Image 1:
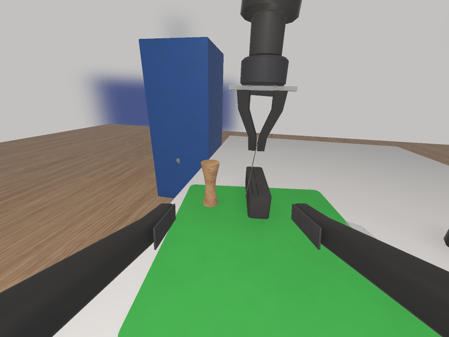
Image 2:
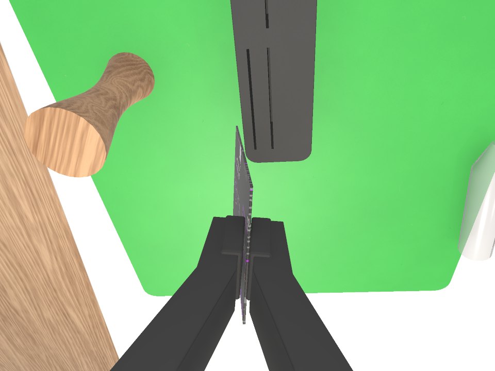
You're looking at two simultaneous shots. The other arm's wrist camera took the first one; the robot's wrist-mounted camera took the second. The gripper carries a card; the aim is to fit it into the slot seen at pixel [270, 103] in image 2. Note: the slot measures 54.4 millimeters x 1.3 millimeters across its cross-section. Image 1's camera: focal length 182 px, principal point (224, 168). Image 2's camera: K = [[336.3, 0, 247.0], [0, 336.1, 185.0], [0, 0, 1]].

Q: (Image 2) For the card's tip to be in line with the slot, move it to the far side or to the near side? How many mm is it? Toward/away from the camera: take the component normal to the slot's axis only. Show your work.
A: Image 2: tip at (235, 172), slot at (270, 103)
Image 1: tip at (246, 193), slot at (257, 187)
Let g be the gap along the axis, d the offset away from image 2's camera, and s the offset to the right in image 2
s ≈ -16.0 mm
In image 2 it looks 37.9 mm out along the axis: 0.39 g + 0.91 d + 0.11 s = 37.9
In image 1 it looks -11.9 mm out along the axis: 0.89 g - 0.45 d = -11.9
Solving: g = 7.1 mm, d = 40.5 mm
=> near side, 40.5 mm
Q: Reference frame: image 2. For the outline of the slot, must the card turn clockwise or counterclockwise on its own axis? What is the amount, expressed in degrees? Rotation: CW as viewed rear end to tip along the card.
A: counterclockwise, 8°
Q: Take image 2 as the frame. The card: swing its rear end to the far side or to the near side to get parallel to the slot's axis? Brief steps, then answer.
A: If it were straight, the card would be seen about 35° from end-on
It's seen about 20° from end-on
Its rear end leans 35 - 20 = 15° to the near side, so its tip points to the far side
=> far side
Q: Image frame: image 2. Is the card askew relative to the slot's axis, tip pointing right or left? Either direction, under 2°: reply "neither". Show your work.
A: Tip at (235, 172)
50 mm back along its center line: (240, 212)
If it were straight, that would be at (226, 236)
The difference has a component of 12.9 px right
At about 2.28 px/mm, that's 12.9 / 2.28 = 5.7 mm
Its rear end leans asin(5.7 / 50) = 7° that way, so its tip points left
=> left
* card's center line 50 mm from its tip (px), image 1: (252, 163)
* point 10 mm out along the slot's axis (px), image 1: (257, 182)
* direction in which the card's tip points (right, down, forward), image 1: [-0.19, 0.97, 0.14]
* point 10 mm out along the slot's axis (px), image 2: (270, 111)
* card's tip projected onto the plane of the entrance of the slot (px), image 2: (236, 166)
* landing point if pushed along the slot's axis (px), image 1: (246, 197)
